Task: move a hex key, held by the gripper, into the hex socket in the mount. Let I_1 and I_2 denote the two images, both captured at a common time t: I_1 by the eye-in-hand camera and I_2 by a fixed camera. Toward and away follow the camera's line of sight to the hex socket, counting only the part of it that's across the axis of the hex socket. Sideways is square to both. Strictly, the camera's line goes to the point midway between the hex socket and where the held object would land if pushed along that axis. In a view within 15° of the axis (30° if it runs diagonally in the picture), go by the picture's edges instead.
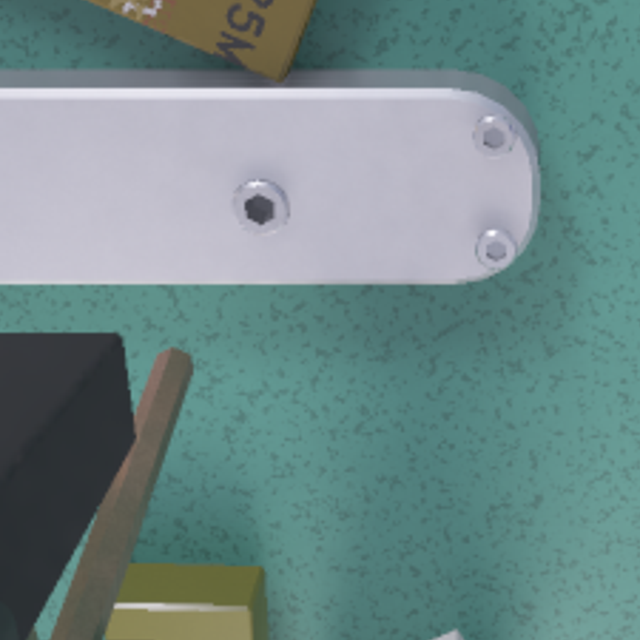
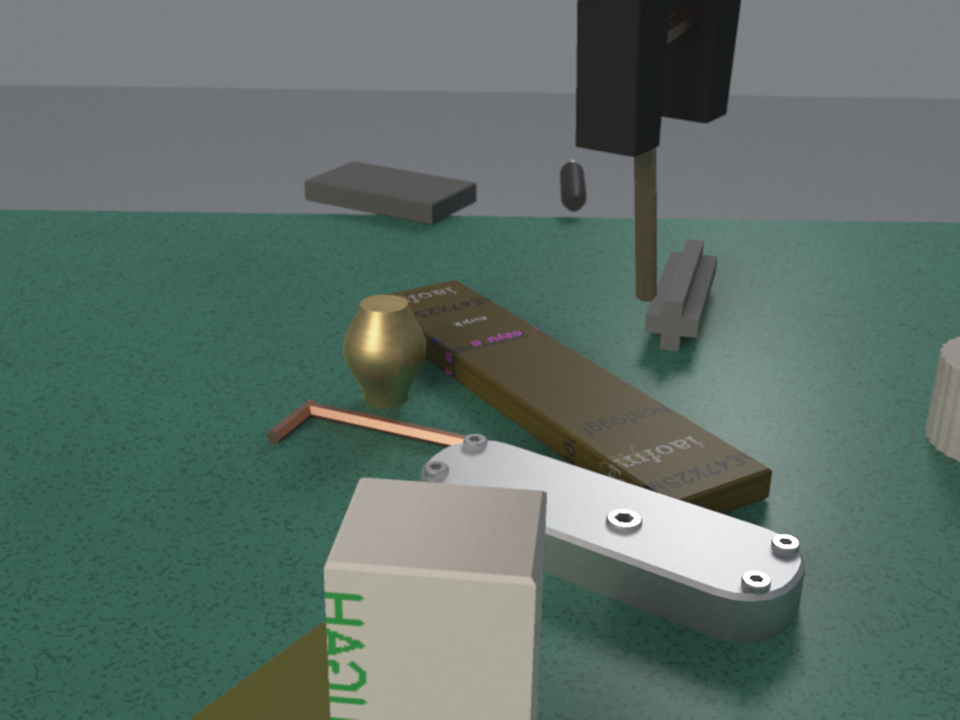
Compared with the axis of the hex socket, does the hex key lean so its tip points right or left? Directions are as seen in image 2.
Right
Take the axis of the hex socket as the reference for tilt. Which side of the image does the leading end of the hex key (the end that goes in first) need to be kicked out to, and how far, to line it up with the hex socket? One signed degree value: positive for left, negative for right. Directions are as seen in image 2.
4°
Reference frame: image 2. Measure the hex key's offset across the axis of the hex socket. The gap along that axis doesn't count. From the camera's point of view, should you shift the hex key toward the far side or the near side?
The near side
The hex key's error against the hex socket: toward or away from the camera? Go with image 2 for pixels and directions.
Away
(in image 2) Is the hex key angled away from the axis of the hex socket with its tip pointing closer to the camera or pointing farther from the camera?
Farther
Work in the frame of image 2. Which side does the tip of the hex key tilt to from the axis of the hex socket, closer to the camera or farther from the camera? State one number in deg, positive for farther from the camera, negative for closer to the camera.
+10
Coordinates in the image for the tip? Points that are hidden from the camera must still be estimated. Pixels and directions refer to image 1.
(176, 361)
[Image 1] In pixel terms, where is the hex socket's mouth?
(259, 209)
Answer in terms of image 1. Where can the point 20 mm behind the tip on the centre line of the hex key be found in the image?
(126, 500)
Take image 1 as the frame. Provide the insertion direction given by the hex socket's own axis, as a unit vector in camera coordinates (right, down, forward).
[0.00, -0.41, 0.91]
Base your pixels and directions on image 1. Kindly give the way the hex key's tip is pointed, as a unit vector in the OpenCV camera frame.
[0.00, -0.57, 0.82]
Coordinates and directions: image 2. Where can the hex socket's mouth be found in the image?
(624, 517)
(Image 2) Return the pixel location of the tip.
(646, 297)
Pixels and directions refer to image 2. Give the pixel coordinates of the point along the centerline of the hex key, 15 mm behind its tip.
(645, 222)
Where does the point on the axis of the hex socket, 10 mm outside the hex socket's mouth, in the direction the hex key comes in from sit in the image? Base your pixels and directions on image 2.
(627, 473)
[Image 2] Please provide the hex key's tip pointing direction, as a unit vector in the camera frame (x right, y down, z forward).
[0.08, 0.83, 0.55]
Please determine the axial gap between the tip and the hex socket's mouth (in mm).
45.8
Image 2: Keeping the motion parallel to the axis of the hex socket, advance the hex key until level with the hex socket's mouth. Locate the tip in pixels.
(629, 516)
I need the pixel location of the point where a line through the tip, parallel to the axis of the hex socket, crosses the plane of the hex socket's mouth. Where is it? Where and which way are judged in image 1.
(263, 201)
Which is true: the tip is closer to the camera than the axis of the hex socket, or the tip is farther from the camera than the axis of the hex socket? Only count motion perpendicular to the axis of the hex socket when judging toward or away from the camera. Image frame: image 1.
Closer
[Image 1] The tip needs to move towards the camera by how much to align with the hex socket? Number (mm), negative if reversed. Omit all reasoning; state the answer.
-1.1
